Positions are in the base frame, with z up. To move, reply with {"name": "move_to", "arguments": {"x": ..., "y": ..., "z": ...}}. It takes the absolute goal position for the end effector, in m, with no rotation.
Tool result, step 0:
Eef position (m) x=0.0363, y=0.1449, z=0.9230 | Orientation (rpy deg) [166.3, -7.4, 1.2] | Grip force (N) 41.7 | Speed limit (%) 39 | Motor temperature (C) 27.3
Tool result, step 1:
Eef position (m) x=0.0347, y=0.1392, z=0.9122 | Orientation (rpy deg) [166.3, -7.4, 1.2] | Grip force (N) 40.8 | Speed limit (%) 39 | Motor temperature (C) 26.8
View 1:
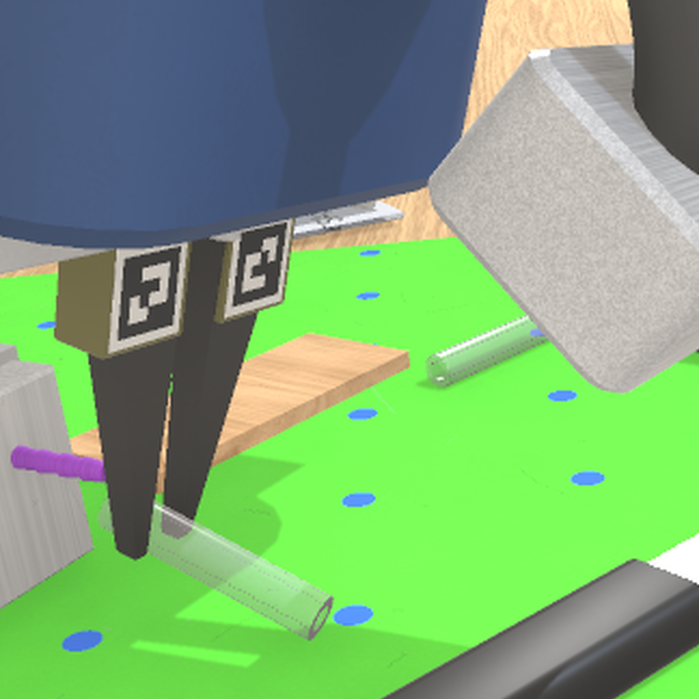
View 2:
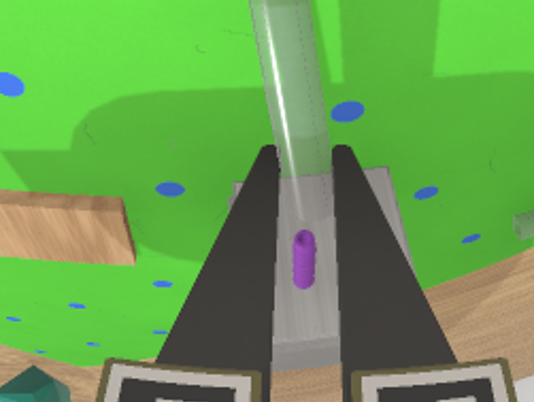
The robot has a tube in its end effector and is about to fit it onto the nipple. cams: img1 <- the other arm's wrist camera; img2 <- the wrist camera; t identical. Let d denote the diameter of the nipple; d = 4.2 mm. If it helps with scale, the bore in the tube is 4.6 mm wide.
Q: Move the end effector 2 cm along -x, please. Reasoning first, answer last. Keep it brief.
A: Now at x=0.0347, y=0.1392, z=0.9122
Move by x=-0.0200, y=0.0000, z=0.0000
x: 0.0347 - 0.0200 = 0.0147
y: 0.1392 + 0.0000 = 0.1392
z: 0.9122 + 0.0000 = 0.9122
=> {"name": "move_to", "arguments": {"x": 0.0147, "y": 0.1392, "z": 0.9122}}
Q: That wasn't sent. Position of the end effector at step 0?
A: x=0.0363, y=0.1449, z=0.9230
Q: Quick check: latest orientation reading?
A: [166.3, -7.4, 1.2]
